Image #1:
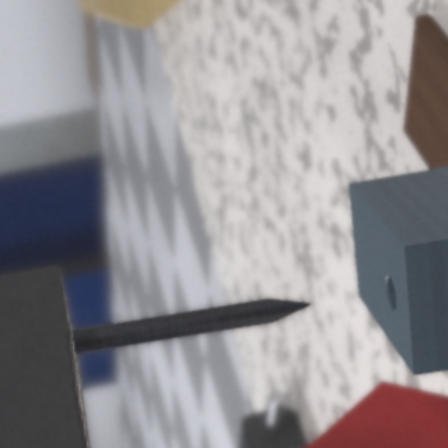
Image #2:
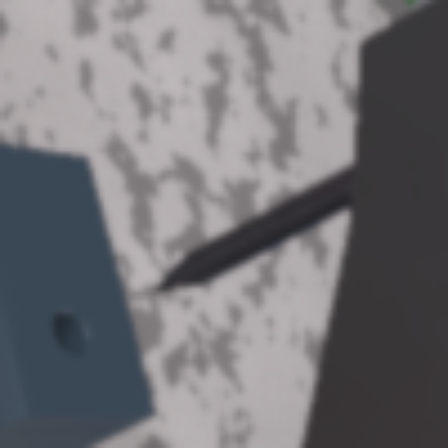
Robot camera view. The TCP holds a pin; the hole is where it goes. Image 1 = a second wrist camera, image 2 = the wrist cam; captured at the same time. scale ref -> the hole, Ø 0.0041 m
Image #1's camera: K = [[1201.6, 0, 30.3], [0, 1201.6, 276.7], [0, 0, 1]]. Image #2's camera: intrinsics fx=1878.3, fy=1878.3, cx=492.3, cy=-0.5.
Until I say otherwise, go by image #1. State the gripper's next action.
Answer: It's lined up and straight, so push it straight in.
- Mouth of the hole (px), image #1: (391, 292)
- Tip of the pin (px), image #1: (311, 304)
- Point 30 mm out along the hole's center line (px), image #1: (144, 332)
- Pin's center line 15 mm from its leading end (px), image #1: (187, 323)
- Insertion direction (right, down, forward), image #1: [0.98, -0.16, -0.06]
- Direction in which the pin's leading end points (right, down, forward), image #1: [0.98, -0.16, -0.06]
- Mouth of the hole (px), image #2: (71, 332)
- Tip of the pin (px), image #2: (155, 290)
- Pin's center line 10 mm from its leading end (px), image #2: (244, 243)
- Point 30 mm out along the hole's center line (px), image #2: (338, 189)
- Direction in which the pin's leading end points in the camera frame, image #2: [-0.81, 0.45, 0.38]
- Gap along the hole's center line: 9.6 mm
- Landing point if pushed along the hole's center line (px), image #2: (73, 334)
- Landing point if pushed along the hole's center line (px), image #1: (391, 290)
